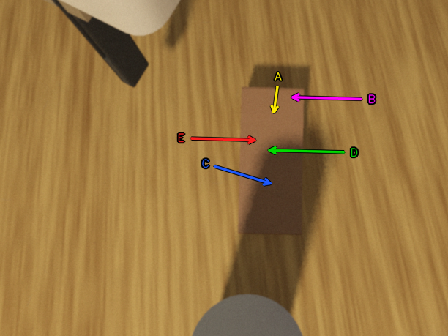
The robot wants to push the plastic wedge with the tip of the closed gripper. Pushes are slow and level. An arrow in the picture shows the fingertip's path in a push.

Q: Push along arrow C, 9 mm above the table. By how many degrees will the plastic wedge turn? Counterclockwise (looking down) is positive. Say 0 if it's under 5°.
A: 35
